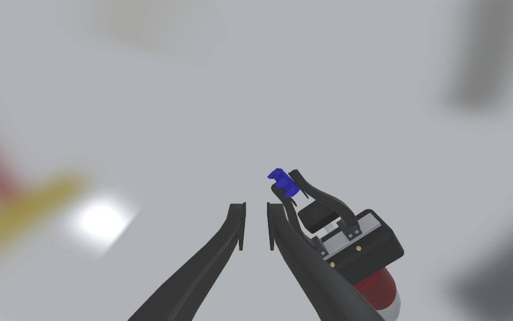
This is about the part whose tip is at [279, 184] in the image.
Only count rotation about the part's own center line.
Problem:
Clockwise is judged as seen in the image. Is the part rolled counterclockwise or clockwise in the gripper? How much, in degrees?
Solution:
8° counterclockwise

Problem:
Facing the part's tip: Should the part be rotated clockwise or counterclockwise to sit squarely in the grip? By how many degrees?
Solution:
8° clockwise

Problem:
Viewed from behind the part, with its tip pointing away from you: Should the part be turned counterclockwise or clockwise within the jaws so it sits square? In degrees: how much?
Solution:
8° counterclockwise

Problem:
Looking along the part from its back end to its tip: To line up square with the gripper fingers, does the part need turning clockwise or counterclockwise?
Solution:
counterclockwise
